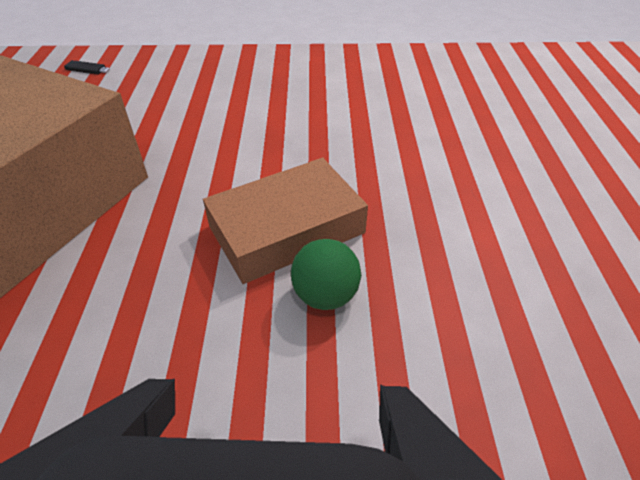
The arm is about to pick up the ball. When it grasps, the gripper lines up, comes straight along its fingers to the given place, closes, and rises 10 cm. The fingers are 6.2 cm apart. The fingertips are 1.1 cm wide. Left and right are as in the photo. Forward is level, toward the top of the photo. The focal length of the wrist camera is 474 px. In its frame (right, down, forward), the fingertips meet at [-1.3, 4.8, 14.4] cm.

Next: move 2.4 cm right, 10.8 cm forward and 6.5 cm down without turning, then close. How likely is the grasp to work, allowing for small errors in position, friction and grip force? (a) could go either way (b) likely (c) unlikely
b
